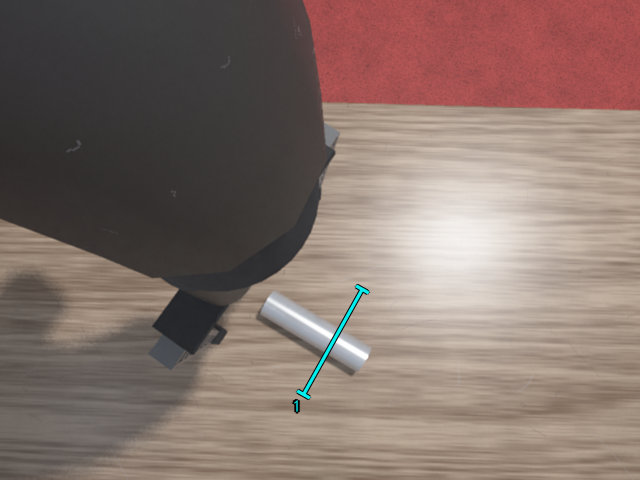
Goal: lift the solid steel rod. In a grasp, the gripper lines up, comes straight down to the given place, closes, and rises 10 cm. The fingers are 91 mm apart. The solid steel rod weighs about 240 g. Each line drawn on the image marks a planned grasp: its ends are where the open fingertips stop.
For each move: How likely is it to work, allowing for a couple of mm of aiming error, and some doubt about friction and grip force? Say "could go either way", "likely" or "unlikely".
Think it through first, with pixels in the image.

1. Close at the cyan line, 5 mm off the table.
Open fingertips: (303, 394) and (362, 289)
Way in: clear.
The fingers overlap it by 17 mm from their tips.
Width at the pads: 20 mm
Once gripped, the pads press on it head-on.
Weight: about 240 g
Center of mass: (315, 330), 16 mm horizontally from the middle of where it's gripped
The pads can hold that.
Answer: likely
